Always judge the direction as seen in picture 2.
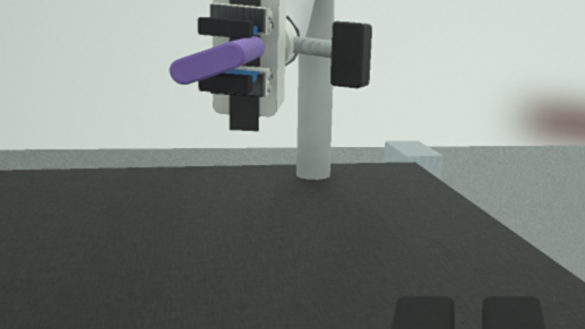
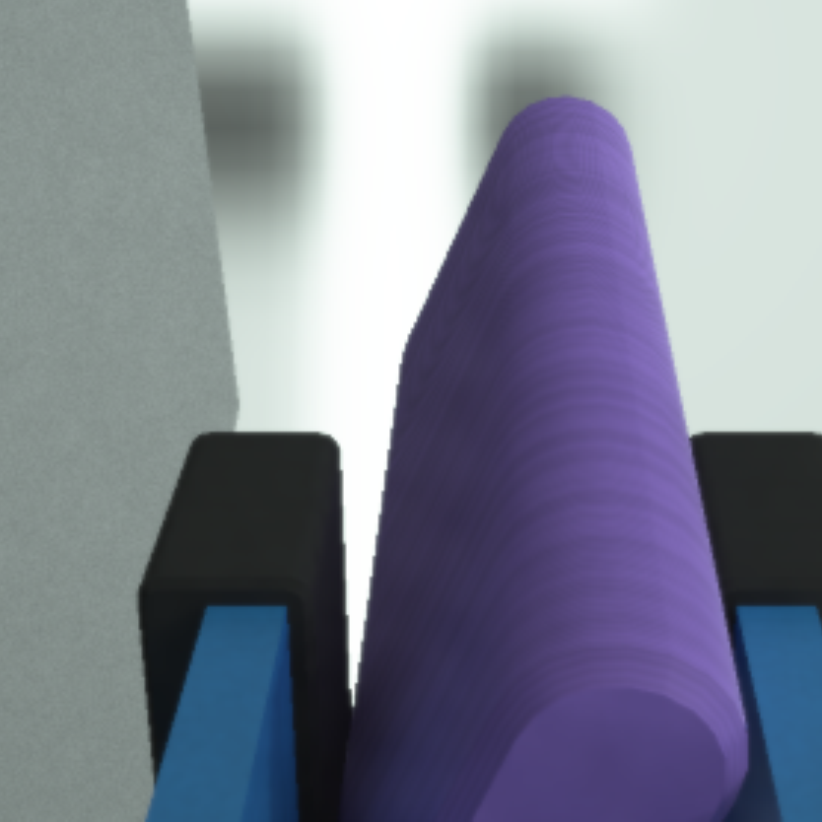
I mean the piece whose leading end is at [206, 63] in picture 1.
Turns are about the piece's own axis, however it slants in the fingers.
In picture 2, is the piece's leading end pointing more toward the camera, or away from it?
Away
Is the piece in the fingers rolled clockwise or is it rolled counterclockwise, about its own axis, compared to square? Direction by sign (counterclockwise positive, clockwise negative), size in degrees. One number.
-24
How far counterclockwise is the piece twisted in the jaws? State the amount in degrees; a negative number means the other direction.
-24
